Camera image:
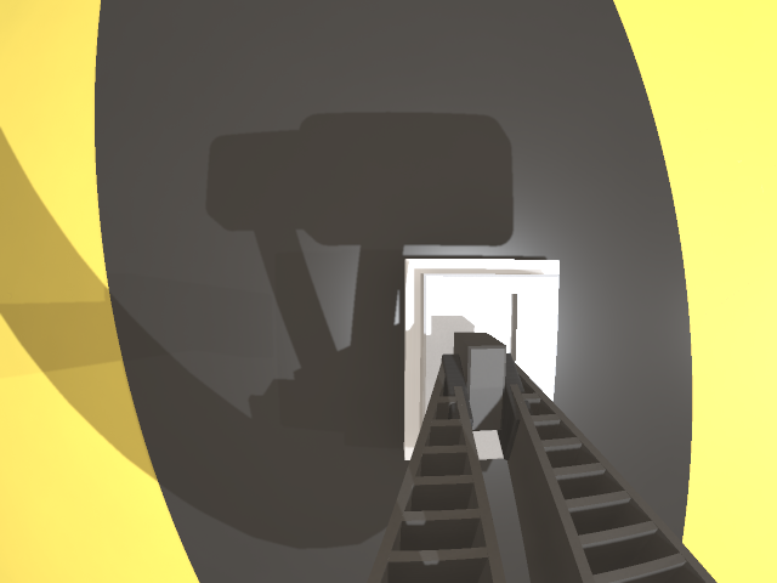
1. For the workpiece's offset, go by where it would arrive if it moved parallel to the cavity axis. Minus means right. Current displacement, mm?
13 mm

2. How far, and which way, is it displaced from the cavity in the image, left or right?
13 mm left

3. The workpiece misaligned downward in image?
Yes
